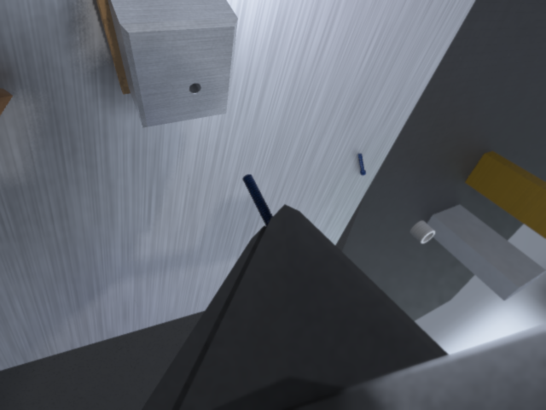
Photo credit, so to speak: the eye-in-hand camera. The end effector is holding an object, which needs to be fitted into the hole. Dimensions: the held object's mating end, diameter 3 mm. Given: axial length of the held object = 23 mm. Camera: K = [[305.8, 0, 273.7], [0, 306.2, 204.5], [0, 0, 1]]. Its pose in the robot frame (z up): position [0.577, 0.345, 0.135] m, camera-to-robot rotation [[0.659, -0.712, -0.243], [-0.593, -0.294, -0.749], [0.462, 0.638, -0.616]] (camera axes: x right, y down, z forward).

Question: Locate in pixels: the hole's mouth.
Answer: [195, 88]
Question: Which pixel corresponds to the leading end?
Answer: [247, 177]
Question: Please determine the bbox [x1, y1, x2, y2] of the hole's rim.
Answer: [189, 83, 201, 93]
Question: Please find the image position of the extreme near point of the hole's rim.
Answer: [193, 84]
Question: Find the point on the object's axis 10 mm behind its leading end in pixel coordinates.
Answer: [261, 206]
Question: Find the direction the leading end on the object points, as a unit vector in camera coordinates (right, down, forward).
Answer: [-0.43, -0.81, 0.40]
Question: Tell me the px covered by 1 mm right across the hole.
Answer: 2.9
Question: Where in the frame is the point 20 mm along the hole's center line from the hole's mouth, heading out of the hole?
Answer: [215, 130]
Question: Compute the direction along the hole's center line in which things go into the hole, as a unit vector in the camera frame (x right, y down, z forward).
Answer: [-0.42, -0.82, 0.38]
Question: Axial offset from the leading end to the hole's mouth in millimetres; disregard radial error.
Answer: 42.8 mm
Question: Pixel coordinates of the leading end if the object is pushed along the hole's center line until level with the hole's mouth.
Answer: [197, 75]
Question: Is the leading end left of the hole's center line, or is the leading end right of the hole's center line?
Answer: Right
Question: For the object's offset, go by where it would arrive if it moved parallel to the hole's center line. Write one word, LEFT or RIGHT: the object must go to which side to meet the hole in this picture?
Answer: LEFT
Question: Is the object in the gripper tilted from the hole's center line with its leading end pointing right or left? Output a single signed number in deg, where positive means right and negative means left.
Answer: -1
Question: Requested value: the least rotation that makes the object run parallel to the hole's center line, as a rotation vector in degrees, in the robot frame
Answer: [0, -1, 0]
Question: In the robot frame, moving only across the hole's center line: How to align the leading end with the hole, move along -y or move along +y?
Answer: -y
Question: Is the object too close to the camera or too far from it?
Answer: Too close
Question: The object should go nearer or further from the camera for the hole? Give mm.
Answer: Further, 4.4 mm.
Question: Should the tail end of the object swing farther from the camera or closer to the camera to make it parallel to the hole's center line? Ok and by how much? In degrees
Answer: Farther, 1 deg
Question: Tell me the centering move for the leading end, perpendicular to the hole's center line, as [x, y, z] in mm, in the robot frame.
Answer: [-4.1, -2.7, -1.5]
